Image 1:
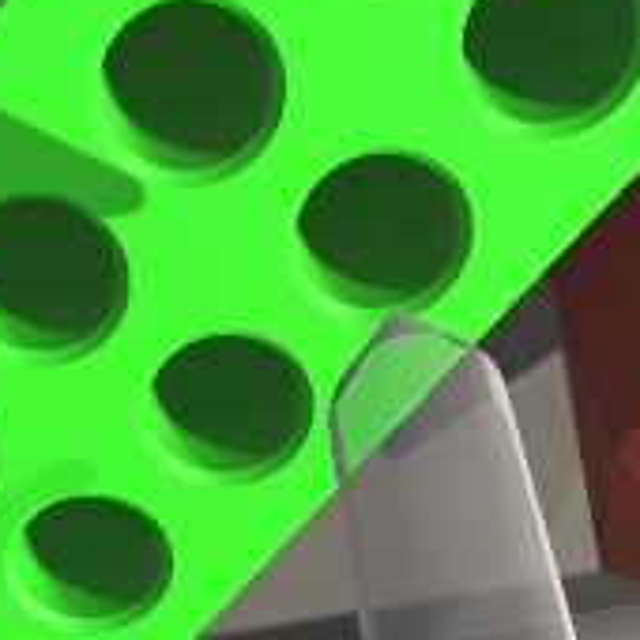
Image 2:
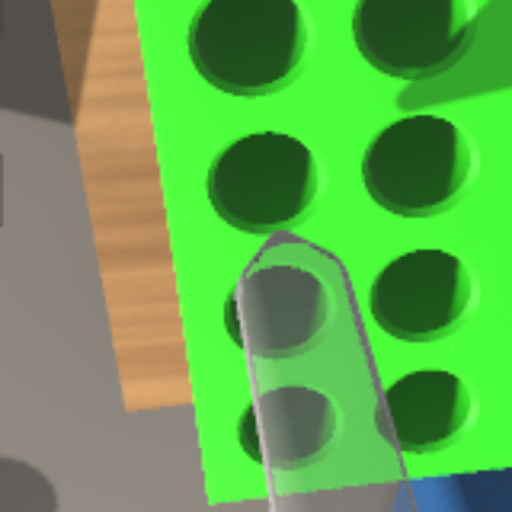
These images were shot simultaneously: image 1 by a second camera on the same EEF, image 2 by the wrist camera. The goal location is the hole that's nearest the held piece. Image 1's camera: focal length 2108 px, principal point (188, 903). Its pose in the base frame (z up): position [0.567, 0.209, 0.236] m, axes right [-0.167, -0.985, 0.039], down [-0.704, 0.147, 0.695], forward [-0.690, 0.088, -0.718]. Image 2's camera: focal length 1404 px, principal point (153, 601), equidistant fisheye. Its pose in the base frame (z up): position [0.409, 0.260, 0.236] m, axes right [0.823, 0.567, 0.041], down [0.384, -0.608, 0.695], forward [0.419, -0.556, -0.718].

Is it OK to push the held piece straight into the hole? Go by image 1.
Yes. It's lined up and straight, so guide it straight in.

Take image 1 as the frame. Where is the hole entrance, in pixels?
(378, 238)

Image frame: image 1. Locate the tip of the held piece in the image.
(399, 333)

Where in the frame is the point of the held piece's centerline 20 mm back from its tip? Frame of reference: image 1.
(428, 465)

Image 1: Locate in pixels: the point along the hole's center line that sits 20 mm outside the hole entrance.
(403, 353)

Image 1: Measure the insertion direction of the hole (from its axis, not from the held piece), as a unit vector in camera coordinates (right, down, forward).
[-0.04, -0.69, 0.72]

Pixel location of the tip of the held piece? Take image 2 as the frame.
(281, 241)

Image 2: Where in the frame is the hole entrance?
(267, 182)

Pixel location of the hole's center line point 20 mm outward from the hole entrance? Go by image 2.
(284, 254)

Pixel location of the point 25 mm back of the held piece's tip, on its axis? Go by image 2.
(307, 349)

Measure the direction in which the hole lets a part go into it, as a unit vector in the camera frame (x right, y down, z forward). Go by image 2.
[-0.04, -0.69, 0.72]

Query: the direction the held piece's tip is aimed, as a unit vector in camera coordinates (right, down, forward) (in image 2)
[-0.04, -0.69, 0.72]

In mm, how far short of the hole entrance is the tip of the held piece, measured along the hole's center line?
16.7 mm

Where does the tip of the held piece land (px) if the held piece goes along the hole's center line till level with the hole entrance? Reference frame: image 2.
(267, 182)

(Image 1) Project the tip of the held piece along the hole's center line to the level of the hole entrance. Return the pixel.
(378, 238)
